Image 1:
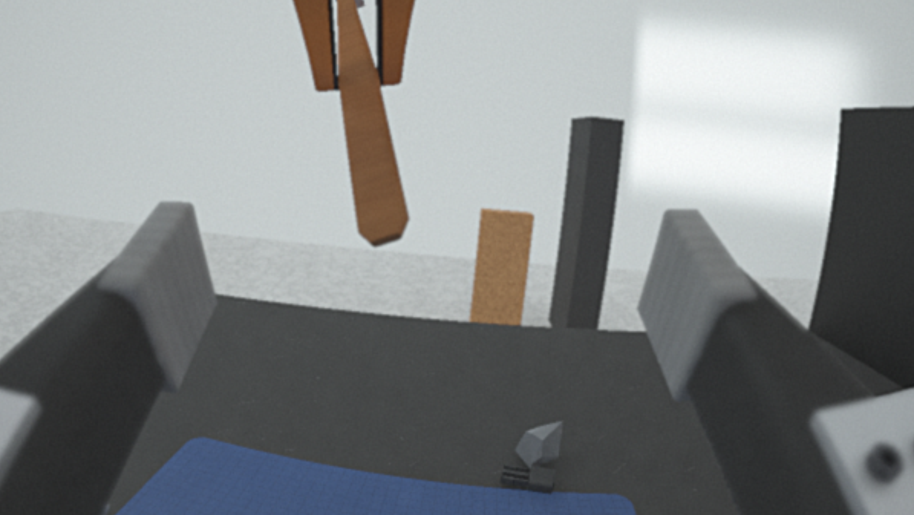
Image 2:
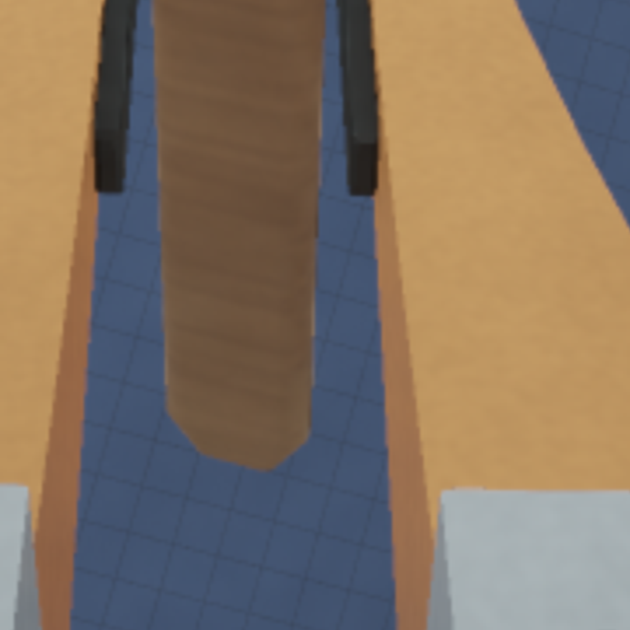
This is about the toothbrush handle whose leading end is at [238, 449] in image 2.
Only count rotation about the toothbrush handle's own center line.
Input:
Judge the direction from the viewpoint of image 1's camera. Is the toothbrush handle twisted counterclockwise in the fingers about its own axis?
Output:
yes

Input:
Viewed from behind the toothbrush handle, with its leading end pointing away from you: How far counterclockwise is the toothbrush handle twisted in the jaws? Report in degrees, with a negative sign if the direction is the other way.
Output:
-18

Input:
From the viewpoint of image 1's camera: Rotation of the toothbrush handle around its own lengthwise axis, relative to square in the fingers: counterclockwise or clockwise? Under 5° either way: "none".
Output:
counterclockwise
